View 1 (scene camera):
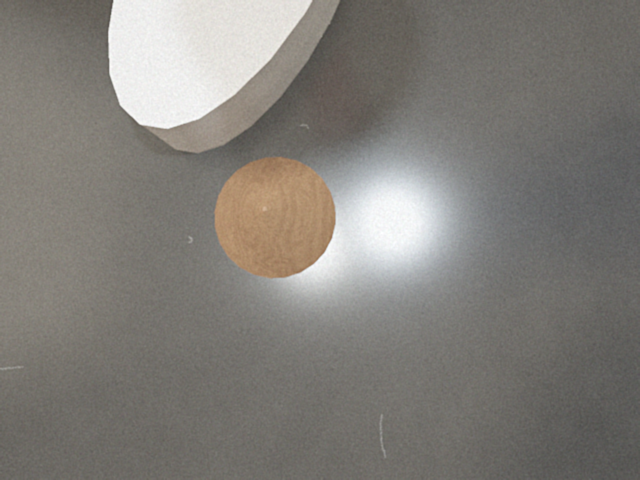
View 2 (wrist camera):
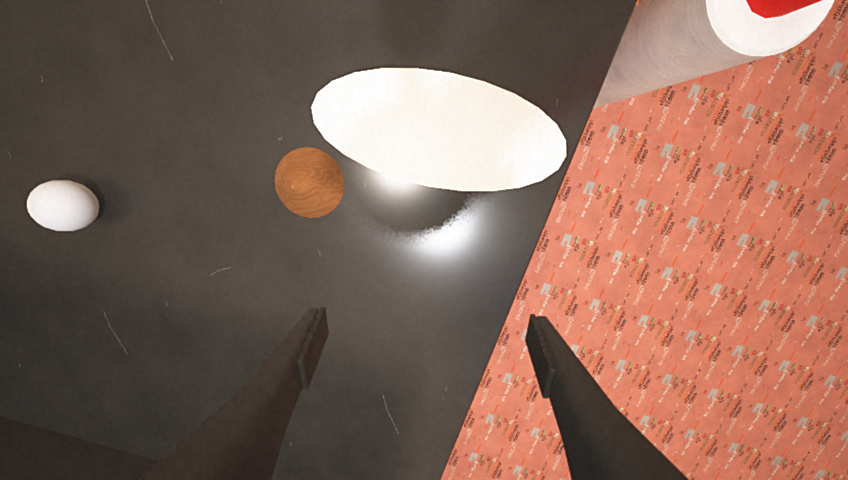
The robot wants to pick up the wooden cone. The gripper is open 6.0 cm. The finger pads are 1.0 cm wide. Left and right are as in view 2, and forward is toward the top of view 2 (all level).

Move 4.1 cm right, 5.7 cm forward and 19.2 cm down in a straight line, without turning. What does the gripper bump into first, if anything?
The oval block
